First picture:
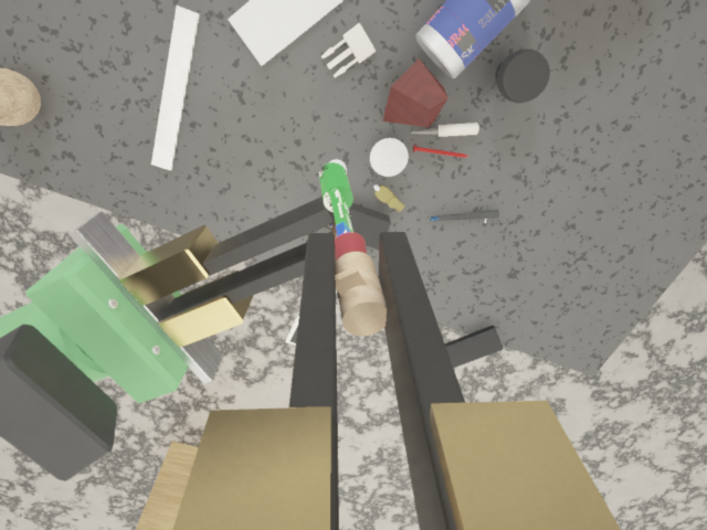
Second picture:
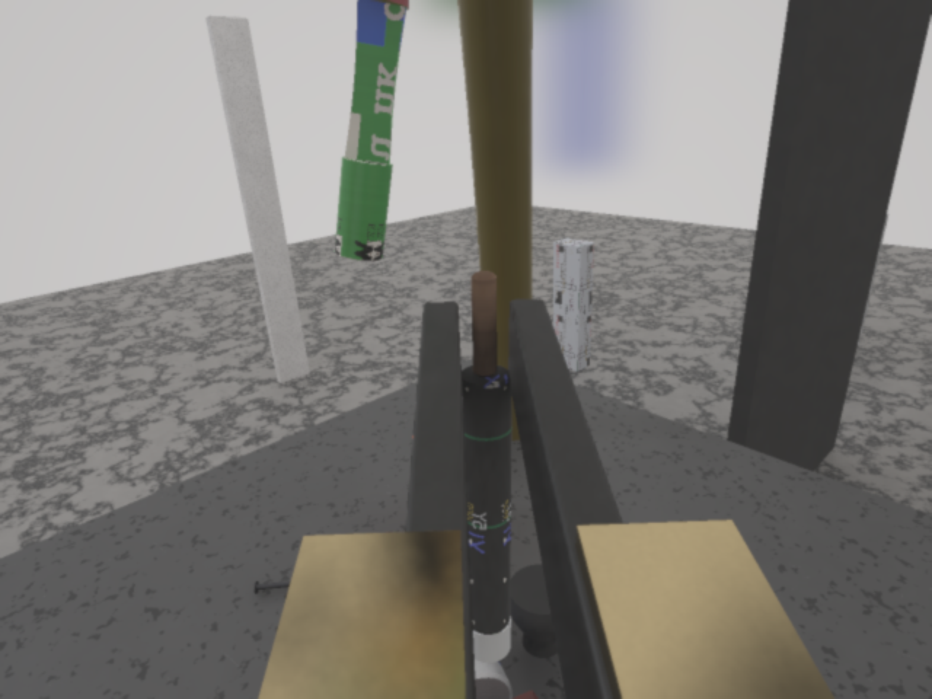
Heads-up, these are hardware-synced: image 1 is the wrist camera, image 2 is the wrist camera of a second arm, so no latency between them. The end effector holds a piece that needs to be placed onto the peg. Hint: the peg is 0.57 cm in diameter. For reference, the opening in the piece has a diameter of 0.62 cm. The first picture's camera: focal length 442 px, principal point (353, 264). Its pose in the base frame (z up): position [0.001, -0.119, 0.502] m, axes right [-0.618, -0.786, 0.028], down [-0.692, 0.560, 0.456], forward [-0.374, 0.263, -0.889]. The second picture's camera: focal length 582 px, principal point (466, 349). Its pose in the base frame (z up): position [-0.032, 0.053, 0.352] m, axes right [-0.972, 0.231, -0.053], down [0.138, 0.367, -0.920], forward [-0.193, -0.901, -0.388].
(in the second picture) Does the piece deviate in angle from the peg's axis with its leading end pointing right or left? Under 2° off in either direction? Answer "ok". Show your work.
Leading end at (358, 255)
50 mm back along its center line: (381, 17)
If it were straight, that would be at (335, 13)
The difference has a component of 44.9 px right
At about 4.93 px/mm, that's 44.9 / 4.93 = 9.1 mm
Its back end leans asin(9.1 / 50) = 10° that way, so its leading end points left
Answer: Left
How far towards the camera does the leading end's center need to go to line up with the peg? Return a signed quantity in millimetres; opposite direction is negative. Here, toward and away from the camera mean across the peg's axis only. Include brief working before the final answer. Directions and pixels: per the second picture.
The second picture: leading end at (358, 255), peg at (483, 273)
The first picture: leading end at (332, 174), peg at (338, 239)
Let g be the gap along the axis, d the offset away from the second picture's camera, and s the offset to the right in the second picture
s ≈ -28.1 mm
In the second picture it looks 4.6 mm out along the axis: 0.96 g + 0.26 d + 0.03 s = 4.6
In the first picture it looks -1.7 mm across the axis (right is positive): 0.87 d + 0.49 s = -1.7
Solving: g = 1.9 mm, d = 13.9 mm
Answer: 13.9
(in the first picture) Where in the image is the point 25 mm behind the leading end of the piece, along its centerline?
(339, 204)
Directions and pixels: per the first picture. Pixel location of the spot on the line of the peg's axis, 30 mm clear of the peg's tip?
(339, 272)
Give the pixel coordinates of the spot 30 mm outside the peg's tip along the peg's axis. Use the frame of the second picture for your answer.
(482, 127)
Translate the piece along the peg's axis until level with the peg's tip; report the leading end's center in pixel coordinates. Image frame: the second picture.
(359, 263)
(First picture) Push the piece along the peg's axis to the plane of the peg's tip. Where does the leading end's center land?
(332, 173)
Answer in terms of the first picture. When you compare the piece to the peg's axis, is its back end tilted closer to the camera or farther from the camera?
Farther
